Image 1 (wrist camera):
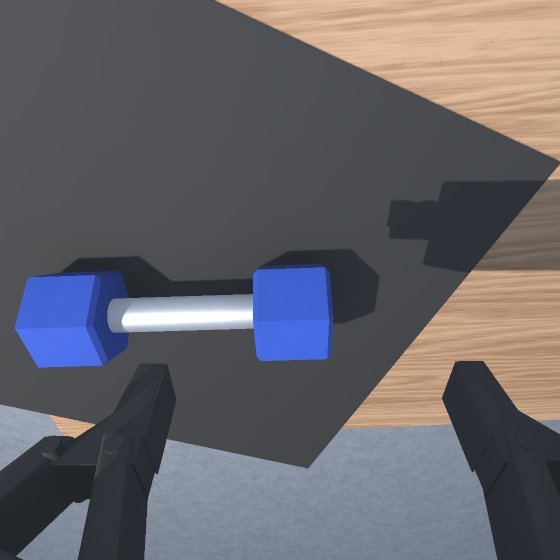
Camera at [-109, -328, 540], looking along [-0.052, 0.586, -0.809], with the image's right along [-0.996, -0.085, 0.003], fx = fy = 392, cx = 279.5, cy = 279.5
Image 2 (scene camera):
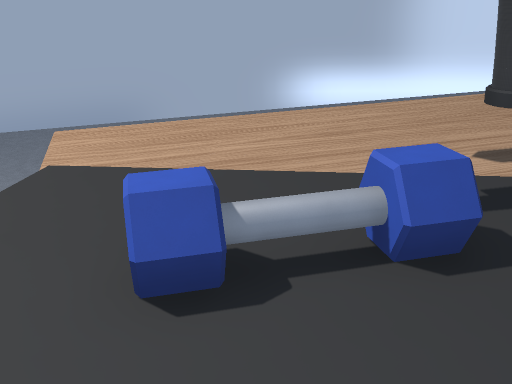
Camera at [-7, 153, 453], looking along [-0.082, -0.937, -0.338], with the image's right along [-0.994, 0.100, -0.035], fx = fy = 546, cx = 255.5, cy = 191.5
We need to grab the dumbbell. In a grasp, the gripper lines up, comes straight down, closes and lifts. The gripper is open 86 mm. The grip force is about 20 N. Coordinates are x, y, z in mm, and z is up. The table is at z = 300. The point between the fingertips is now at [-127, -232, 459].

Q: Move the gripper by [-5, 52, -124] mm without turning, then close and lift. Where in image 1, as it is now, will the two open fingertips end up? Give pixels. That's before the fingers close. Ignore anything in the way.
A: [228, 282] and [361, 281]

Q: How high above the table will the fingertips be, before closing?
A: 35 mm

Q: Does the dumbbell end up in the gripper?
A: No
